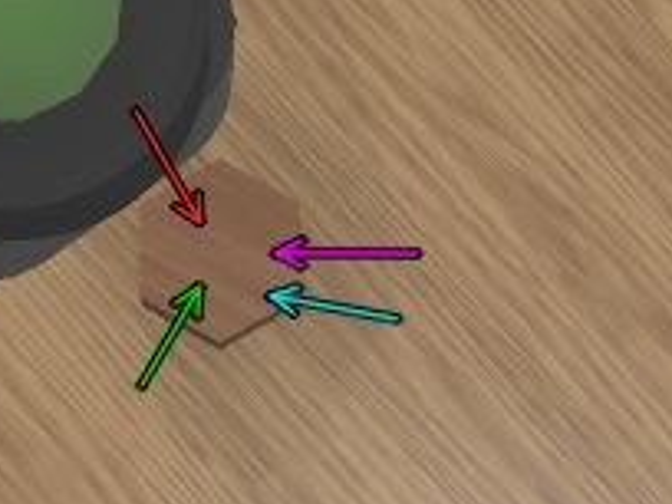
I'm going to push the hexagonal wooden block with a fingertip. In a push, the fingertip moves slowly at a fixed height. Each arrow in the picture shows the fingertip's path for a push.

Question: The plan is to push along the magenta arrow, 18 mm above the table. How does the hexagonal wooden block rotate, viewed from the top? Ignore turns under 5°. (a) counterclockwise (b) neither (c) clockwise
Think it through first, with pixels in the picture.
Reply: The push goes from (417, 253) to (276, 253).
In the picture, it goes mostly left.
The center of mass is at (220, 256).
The push's line passes through the center of mass.
Pushing left, through the center of mass, slides it with almost no turn.
Answer: b
